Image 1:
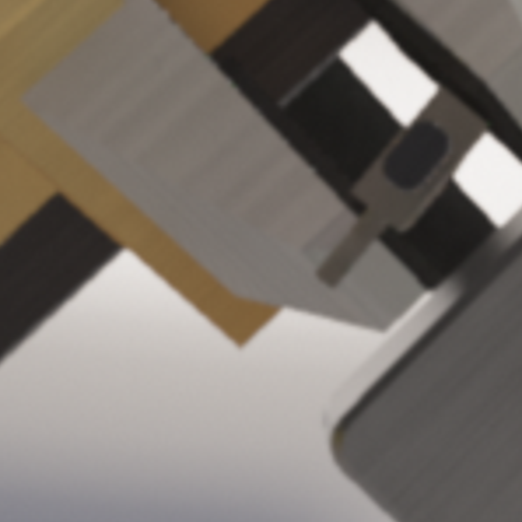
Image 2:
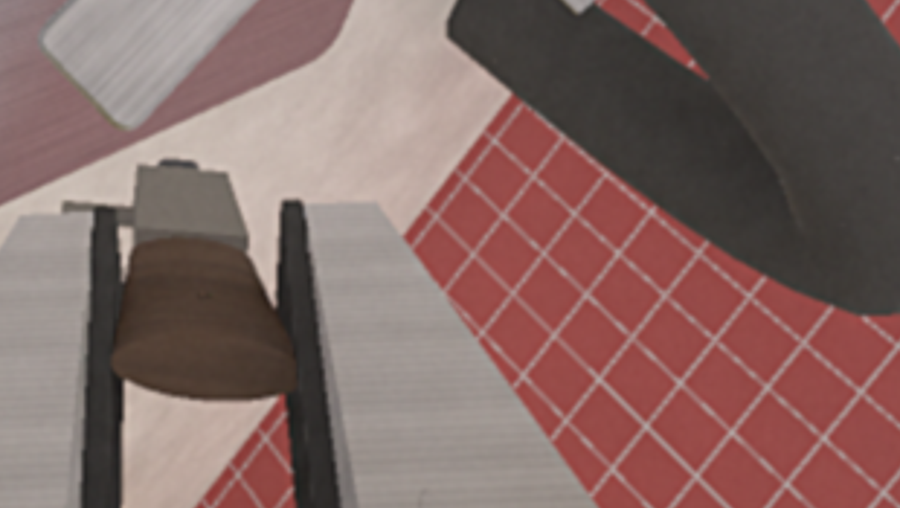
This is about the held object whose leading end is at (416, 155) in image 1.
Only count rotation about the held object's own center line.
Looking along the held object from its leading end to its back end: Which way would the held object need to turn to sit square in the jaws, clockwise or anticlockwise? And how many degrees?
7° clockwise
